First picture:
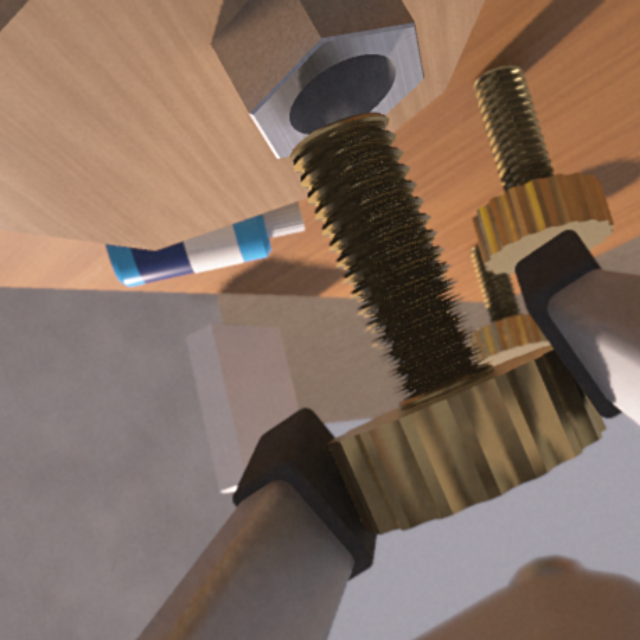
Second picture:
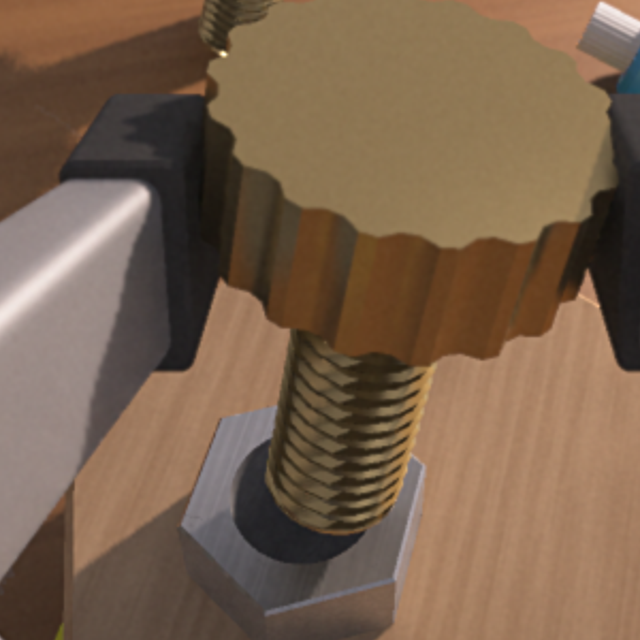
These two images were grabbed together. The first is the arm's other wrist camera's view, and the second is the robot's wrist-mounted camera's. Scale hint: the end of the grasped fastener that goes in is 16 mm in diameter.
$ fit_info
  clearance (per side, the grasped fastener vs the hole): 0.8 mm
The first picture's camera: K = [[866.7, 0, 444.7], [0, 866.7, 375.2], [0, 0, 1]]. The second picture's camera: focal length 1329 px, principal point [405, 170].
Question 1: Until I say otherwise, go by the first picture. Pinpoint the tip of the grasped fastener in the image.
[337, 135]
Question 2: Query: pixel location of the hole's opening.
[343, 96]
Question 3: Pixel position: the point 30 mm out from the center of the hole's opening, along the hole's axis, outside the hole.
[442, 267]
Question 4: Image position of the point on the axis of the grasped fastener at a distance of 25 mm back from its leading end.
[405, 293]
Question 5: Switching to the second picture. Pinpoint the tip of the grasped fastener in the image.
[333, 480]
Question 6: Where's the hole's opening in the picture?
[304, 494]
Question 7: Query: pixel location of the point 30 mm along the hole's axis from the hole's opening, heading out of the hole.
[296, 353]
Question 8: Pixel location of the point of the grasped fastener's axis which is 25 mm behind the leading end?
[367, 330]
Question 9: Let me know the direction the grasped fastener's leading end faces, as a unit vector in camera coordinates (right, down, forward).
[-0.18, 0.77, 0.61]
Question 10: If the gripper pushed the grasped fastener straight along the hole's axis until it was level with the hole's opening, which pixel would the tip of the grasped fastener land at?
[333, 500]
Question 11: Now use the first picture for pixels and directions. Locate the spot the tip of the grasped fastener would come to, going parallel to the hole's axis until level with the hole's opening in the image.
[322, 108]
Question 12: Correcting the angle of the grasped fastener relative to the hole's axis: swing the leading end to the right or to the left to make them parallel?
Left
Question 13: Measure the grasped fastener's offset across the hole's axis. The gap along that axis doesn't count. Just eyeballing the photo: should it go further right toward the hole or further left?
It should go further right.
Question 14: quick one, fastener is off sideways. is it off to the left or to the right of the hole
to the left
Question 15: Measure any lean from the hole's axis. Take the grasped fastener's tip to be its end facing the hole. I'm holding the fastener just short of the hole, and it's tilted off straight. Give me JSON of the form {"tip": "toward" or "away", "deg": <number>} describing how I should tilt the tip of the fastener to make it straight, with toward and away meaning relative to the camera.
{"tip": "away", "deg": 11}
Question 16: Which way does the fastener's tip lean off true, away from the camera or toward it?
Toward
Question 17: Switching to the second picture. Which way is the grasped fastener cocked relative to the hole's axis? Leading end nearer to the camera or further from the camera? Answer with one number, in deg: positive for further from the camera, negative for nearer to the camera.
-9
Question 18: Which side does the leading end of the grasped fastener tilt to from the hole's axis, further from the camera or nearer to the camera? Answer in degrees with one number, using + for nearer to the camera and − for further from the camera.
9
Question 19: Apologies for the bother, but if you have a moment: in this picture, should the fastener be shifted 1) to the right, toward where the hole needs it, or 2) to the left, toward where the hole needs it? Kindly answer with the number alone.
2
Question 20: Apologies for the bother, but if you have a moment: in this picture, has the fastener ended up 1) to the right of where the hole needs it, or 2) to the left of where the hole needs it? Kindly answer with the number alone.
1
